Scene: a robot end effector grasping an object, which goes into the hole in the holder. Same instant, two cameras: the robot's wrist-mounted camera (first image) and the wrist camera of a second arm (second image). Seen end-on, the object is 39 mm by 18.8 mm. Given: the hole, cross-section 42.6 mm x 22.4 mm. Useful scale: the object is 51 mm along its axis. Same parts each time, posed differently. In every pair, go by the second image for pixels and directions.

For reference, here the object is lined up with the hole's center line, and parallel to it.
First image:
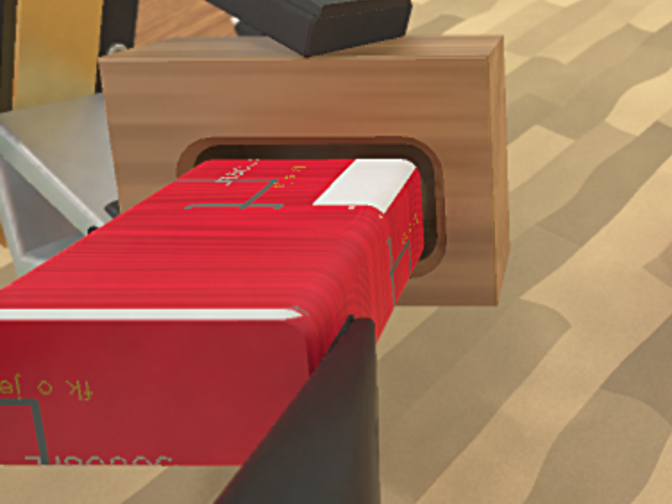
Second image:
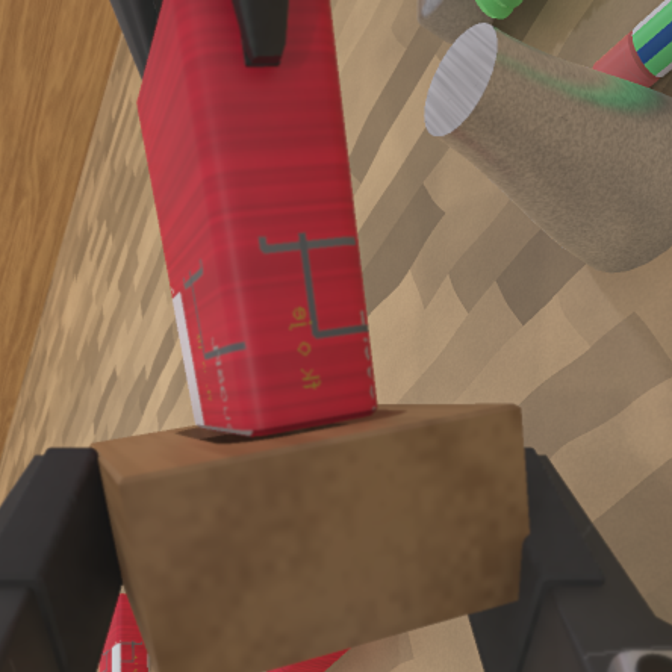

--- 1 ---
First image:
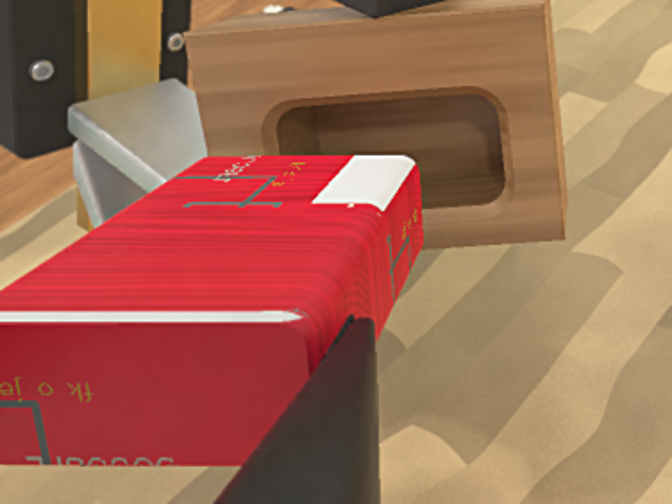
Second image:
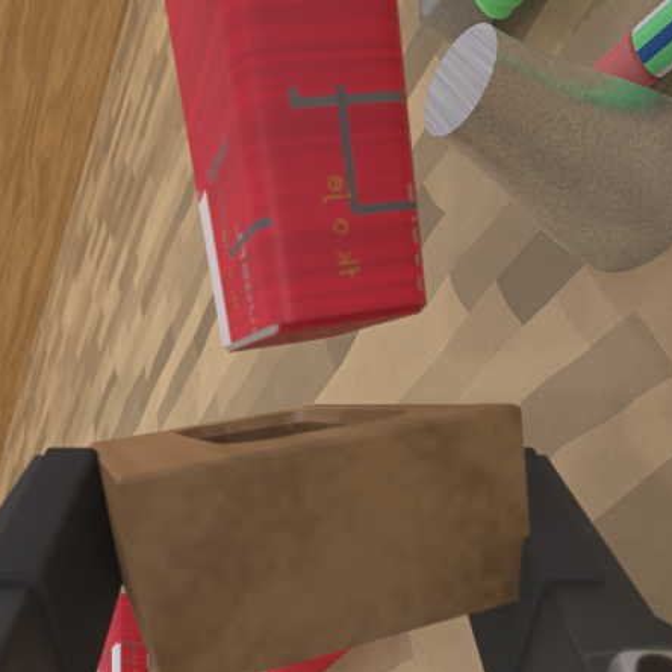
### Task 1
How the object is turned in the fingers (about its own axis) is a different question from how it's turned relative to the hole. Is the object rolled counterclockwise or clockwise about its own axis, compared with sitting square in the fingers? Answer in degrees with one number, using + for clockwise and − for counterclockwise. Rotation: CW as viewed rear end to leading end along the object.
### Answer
0
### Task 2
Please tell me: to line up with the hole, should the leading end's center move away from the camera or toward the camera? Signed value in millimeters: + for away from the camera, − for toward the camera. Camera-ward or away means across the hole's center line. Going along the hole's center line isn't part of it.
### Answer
9
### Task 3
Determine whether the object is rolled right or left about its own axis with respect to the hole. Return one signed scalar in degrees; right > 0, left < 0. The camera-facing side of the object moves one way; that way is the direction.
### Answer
-4
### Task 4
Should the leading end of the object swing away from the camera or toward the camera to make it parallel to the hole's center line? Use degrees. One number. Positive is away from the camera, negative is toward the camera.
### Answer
0
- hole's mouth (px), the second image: (275, 423)
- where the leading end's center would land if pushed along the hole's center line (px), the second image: (321, 421)

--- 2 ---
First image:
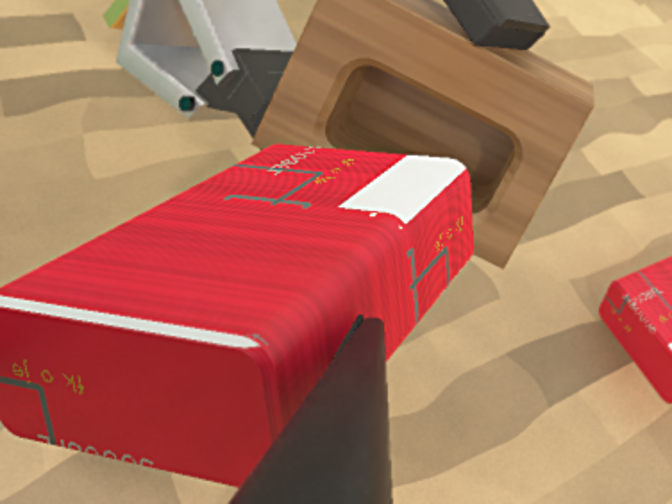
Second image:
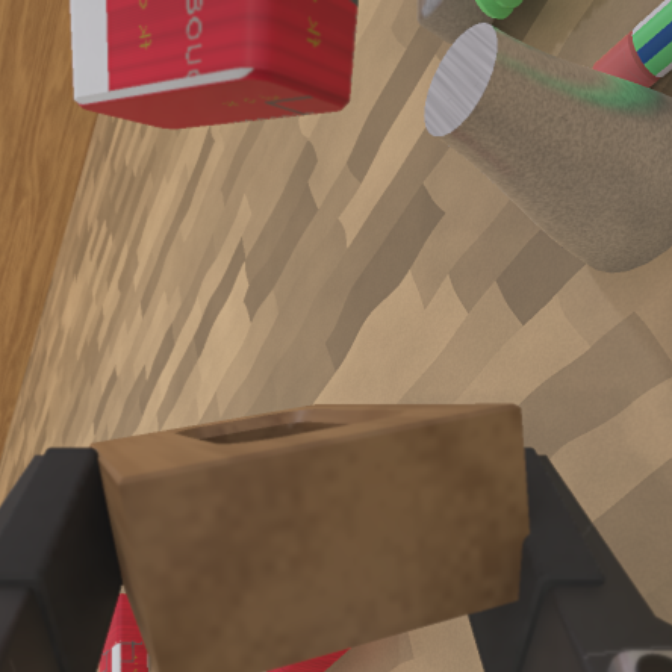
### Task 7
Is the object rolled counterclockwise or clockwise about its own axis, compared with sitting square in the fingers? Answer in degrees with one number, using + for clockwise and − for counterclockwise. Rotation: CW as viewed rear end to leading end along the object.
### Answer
0
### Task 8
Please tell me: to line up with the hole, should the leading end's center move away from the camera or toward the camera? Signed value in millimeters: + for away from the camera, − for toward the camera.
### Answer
1
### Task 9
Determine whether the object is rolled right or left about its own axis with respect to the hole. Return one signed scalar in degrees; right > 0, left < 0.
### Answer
29
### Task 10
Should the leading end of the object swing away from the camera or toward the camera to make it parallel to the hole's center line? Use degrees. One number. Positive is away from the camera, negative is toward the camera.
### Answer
-8
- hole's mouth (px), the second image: (275, 423)
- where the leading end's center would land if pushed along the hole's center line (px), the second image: (255, 426)
